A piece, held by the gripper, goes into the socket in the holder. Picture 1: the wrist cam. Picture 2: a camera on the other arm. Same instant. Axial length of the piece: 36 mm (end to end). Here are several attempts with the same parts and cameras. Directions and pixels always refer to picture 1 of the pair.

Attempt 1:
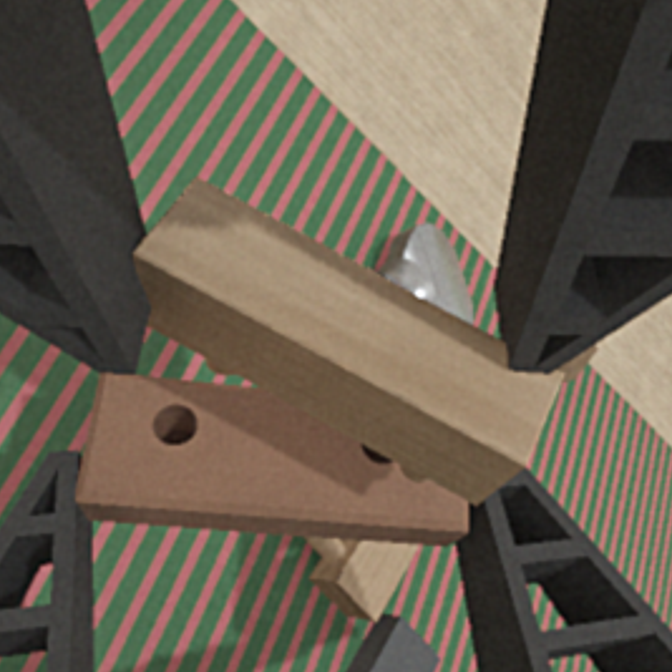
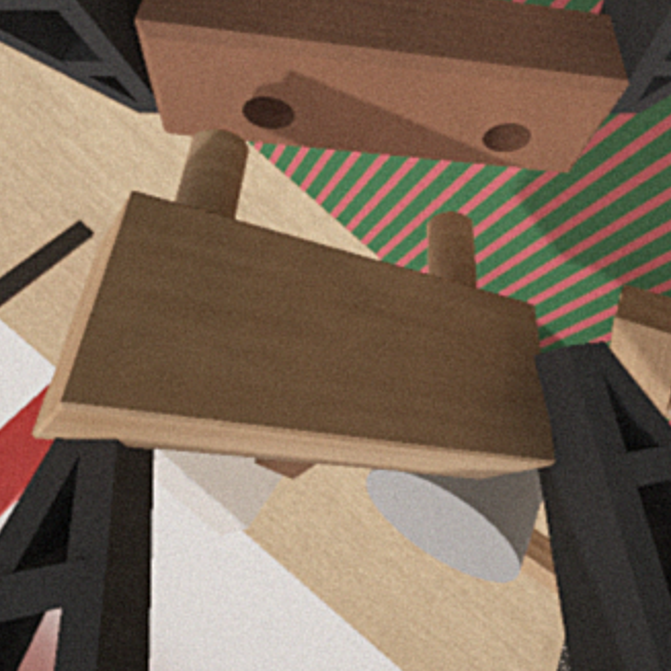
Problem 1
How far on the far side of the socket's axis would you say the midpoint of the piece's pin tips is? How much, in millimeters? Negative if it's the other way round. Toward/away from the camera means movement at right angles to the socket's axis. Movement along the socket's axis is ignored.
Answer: 2.4

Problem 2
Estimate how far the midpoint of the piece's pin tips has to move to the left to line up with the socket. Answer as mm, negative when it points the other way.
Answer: 6.0

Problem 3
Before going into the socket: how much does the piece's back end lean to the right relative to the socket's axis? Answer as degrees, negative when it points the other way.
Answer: 0

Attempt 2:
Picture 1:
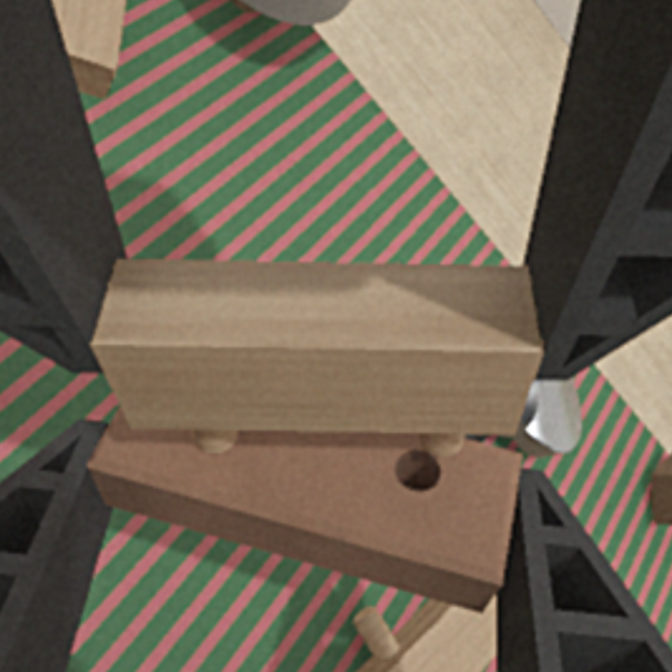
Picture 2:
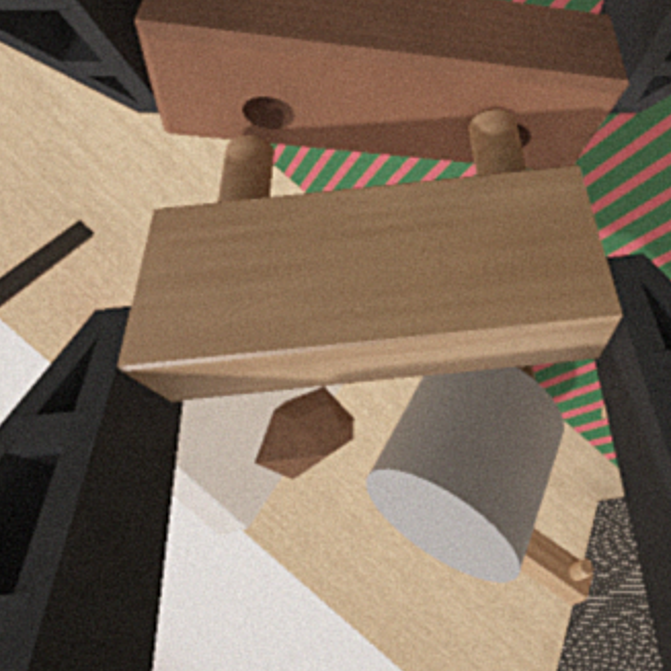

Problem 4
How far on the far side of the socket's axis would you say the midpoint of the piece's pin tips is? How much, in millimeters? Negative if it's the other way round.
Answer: -0.2

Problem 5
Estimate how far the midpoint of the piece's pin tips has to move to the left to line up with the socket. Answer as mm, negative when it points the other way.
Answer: 3.2

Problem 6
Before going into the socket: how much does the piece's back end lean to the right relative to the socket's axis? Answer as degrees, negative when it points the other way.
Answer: -4

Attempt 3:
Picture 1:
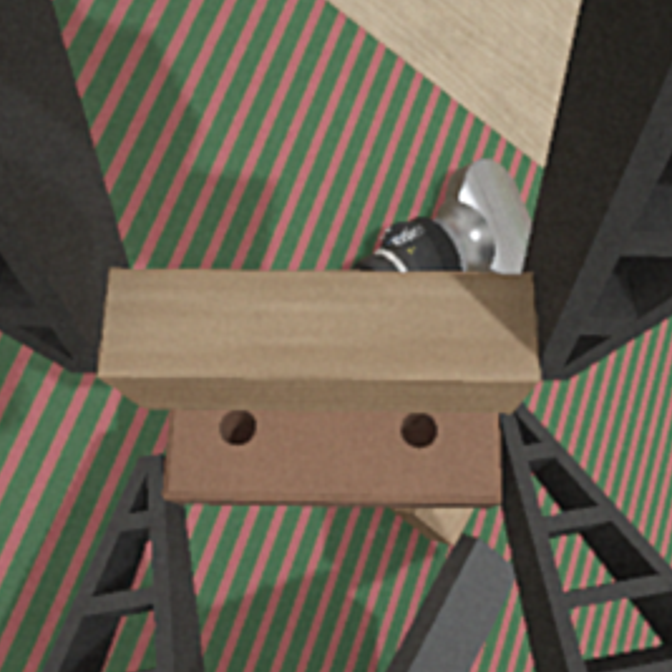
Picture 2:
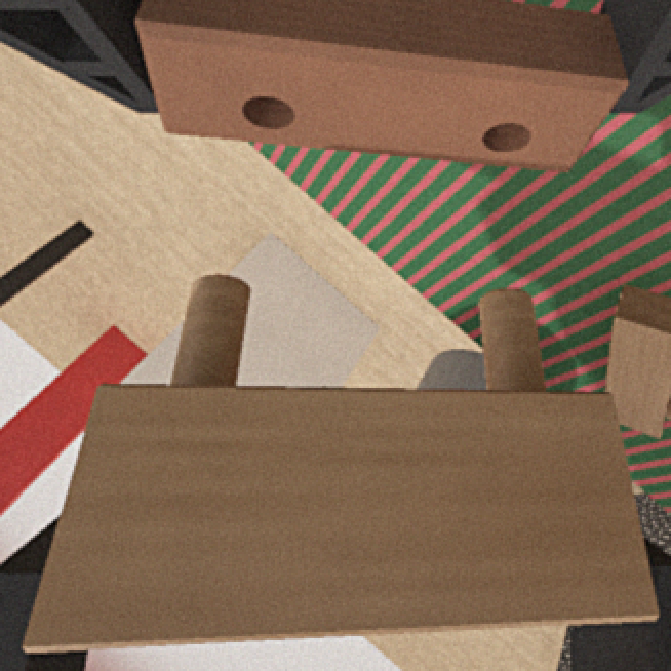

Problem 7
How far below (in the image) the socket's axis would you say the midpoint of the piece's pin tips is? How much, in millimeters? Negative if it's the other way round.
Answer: -2.7

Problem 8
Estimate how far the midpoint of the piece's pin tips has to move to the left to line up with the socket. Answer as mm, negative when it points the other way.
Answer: 2.1

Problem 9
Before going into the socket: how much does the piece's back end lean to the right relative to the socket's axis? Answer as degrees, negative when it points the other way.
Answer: -1

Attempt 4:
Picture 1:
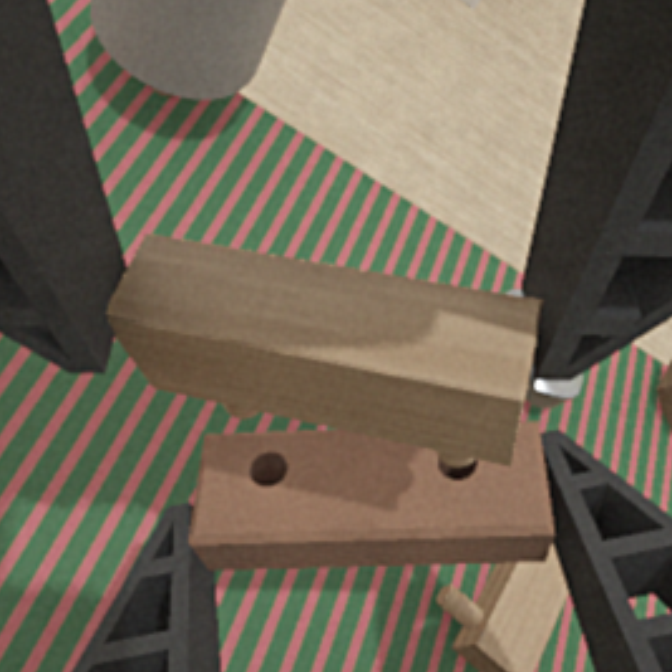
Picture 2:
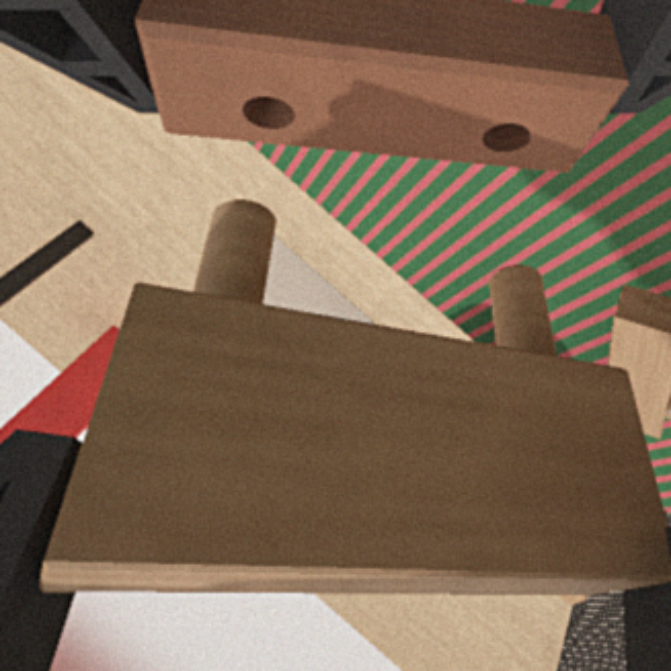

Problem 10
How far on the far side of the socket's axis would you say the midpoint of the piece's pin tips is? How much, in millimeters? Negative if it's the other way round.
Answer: -3.8

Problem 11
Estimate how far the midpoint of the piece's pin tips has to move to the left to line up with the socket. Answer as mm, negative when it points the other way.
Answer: -0.8

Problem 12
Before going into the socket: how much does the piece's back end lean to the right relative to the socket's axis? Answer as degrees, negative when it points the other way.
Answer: -1

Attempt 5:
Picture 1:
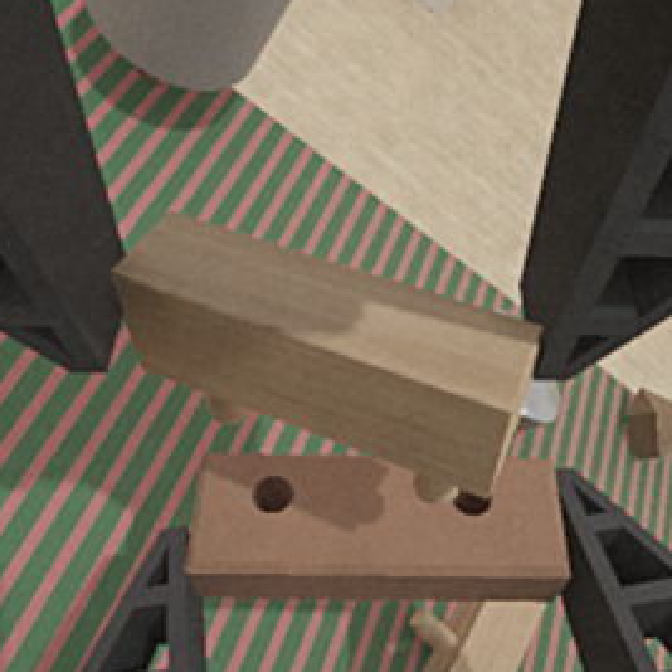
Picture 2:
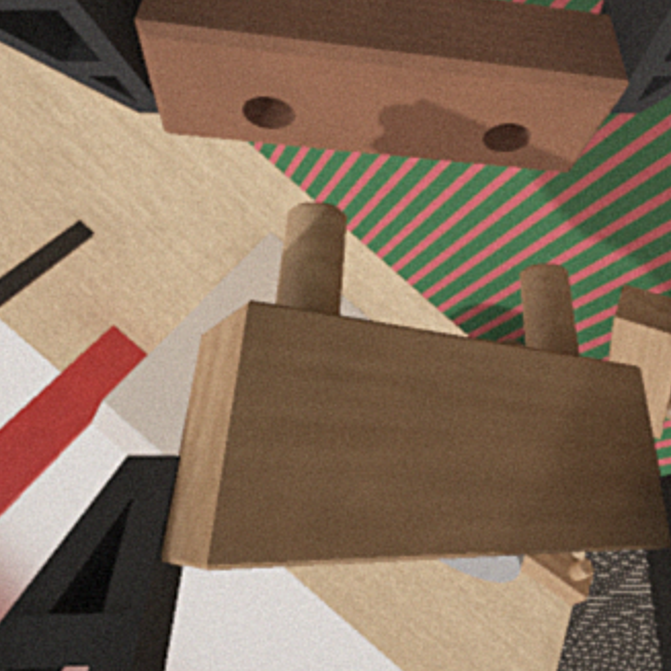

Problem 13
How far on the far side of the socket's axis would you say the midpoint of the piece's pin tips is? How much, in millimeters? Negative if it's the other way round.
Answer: -0.2

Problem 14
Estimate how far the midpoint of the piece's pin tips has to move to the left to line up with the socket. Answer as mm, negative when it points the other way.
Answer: -7.8

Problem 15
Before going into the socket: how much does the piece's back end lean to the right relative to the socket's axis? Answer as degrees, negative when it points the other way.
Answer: 0

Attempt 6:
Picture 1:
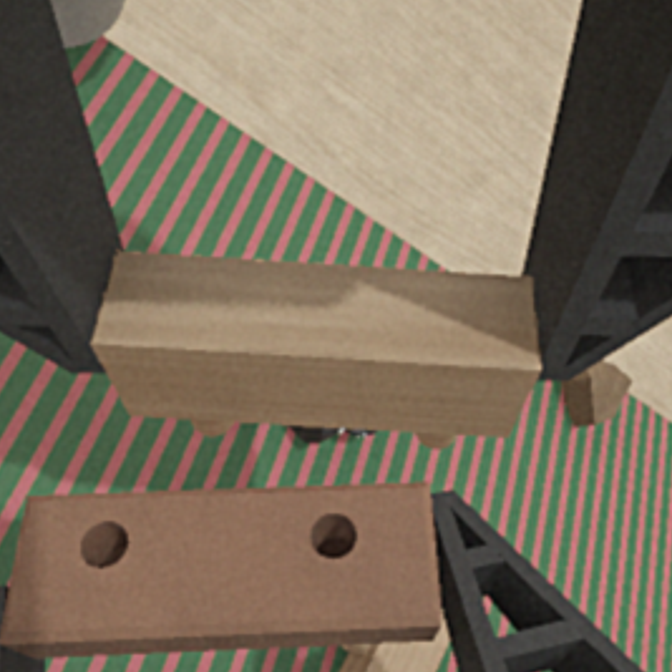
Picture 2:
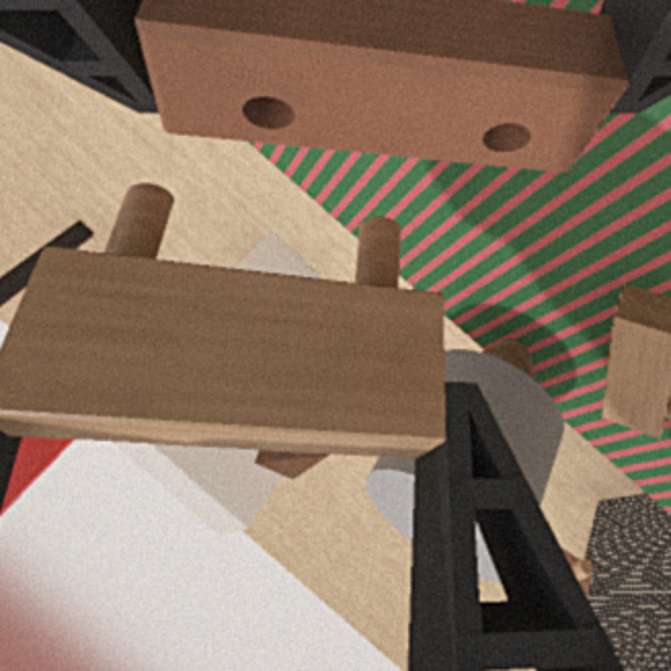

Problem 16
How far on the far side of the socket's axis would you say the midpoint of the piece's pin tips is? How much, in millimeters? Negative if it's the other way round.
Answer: 12.5

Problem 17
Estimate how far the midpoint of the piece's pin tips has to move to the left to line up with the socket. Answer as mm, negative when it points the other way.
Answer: 22.6

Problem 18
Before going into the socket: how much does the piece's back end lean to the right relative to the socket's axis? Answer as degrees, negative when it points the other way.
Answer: 1
